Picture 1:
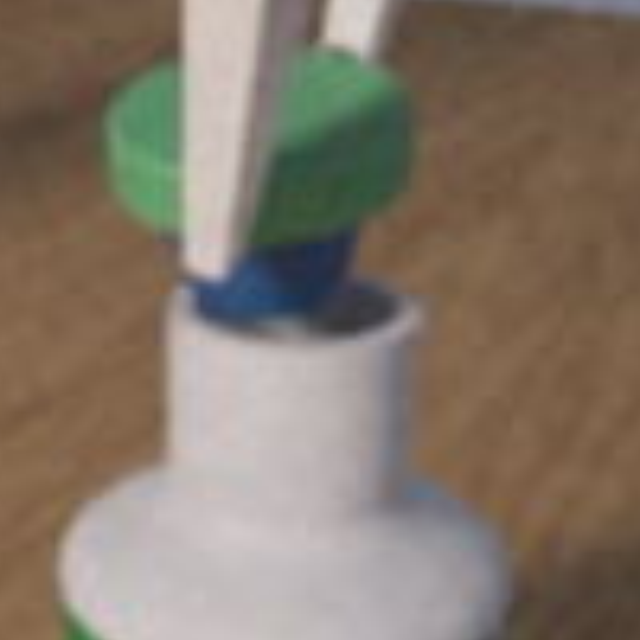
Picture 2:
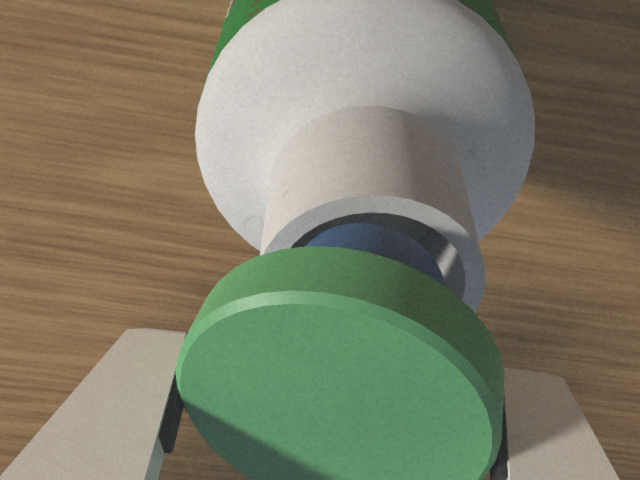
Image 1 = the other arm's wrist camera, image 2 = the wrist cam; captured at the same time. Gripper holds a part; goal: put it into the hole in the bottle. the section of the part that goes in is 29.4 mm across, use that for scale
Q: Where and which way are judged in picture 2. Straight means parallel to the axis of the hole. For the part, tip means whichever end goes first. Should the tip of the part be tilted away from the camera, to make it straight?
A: No
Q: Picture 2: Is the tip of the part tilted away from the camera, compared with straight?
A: Yes
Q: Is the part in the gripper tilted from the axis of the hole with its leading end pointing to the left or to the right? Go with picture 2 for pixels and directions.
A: right
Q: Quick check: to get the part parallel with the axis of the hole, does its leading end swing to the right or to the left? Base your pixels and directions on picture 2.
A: left
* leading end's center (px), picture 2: [370, 283]
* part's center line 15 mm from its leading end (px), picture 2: [349, 355]
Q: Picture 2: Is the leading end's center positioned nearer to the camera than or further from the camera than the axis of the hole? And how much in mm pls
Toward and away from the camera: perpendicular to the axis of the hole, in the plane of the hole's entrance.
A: nearer, 4.2 mm
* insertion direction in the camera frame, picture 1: [-0.02, 0.90, 0.43]
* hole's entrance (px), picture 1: [295, 305]
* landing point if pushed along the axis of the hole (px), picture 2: [369, 268]
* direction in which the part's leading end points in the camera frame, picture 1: [0.05, 0.80, 0.60]
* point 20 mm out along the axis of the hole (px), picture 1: [301, 168]
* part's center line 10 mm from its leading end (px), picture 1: [264, 216]
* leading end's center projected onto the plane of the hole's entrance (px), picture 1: [266, 303]
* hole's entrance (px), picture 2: [370, 288]
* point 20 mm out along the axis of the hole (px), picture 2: [375, 386]
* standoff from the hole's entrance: 3.6 mm
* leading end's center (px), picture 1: [267, 279]
